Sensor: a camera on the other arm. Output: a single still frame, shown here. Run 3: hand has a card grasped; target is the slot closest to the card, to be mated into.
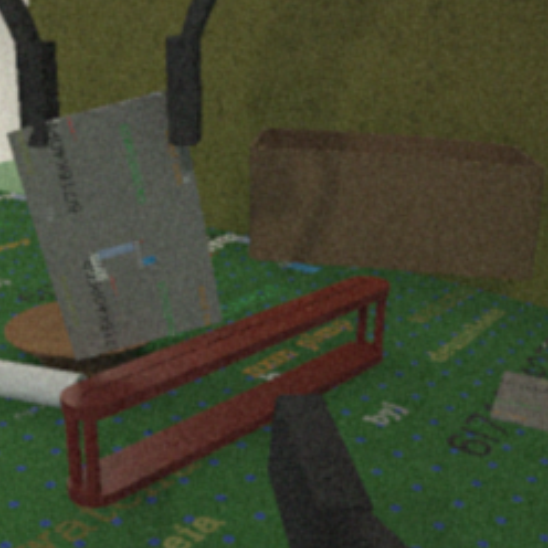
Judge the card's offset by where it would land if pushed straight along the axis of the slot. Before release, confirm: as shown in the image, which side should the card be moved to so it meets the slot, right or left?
Left

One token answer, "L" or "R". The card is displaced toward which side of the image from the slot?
R

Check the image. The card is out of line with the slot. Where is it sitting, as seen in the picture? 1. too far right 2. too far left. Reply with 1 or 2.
1

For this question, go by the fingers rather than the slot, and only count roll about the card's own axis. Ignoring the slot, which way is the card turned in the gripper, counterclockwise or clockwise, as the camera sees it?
It's turned counterclockwise in the gripper.

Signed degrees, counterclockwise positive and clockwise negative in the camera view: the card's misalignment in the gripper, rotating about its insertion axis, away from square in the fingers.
19.6°

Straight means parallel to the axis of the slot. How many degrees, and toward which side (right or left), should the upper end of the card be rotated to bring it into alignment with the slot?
10.5° to the right

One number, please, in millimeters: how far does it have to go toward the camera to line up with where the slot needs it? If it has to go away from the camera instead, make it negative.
+4.9 mm

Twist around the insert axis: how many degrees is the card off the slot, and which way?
34.2°, clockwise

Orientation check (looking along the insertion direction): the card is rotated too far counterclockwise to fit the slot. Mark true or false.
False

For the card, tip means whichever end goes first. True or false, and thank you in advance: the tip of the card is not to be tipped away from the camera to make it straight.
True

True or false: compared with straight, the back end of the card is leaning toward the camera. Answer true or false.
true

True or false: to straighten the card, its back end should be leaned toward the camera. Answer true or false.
false
